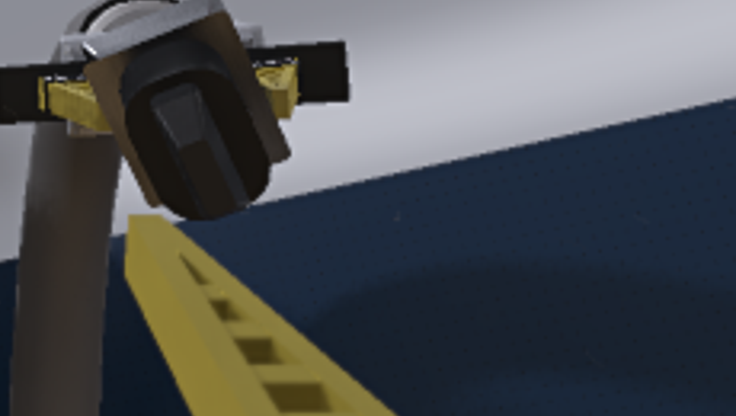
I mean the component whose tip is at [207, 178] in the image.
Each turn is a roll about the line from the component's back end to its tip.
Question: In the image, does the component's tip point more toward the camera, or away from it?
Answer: Toward
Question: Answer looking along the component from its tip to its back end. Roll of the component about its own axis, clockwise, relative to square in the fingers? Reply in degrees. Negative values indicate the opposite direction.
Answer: -19
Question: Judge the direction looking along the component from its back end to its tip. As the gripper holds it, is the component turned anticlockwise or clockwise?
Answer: Clockwise
